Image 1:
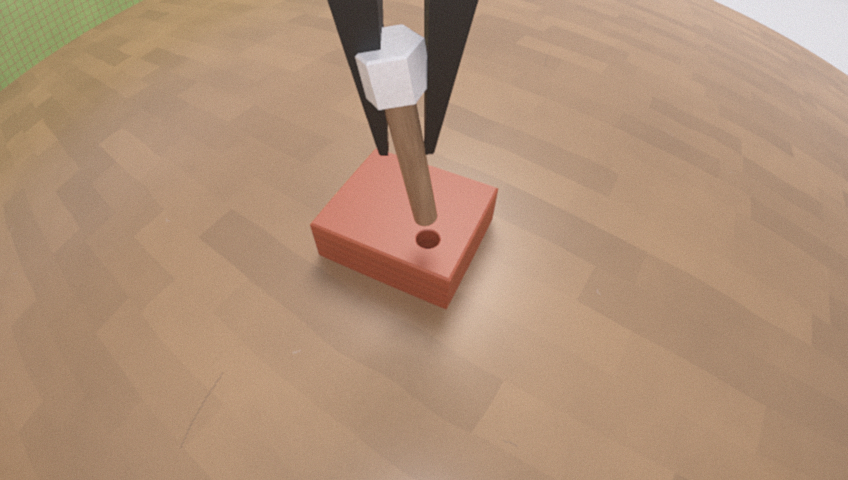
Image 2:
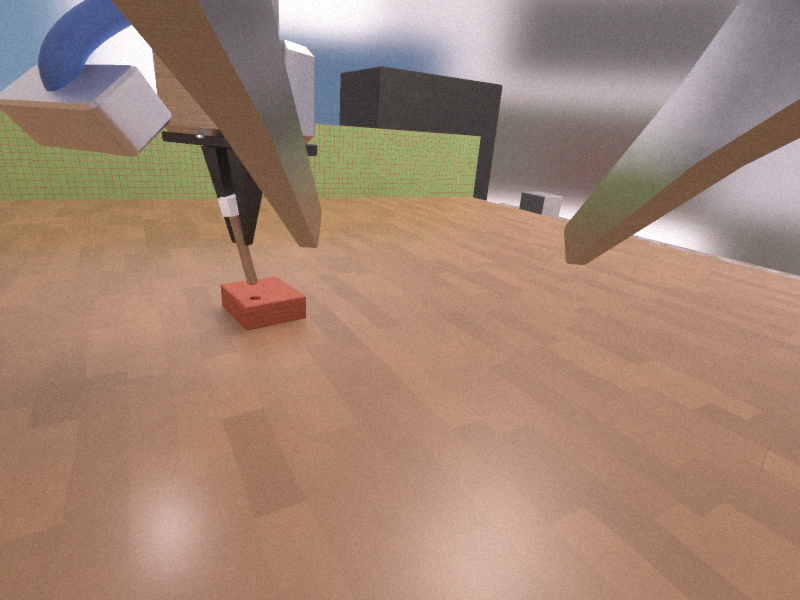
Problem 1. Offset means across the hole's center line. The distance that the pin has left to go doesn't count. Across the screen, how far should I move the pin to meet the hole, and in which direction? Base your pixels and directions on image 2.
0.9 mm to the right

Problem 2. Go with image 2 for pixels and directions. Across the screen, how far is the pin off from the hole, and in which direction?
0.9 mm to the left

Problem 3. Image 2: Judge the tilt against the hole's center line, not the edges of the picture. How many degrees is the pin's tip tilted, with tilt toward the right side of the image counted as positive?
11°

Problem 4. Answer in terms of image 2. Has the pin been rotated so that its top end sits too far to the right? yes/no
no
